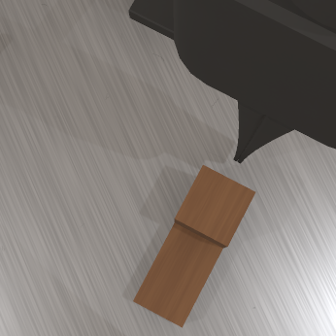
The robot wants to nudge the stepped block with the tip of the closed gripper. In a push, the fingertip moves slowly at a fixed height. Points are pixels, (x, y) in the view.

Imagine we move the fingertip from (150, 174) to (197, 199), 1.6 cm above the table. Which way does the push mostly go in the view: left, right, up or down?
right

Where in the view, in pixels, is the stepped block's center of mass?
(200, 233)

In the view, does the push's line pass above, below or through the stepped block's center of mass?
Above it

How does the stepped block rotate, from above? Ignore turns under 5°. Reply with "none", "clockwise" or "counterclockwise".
clockwise
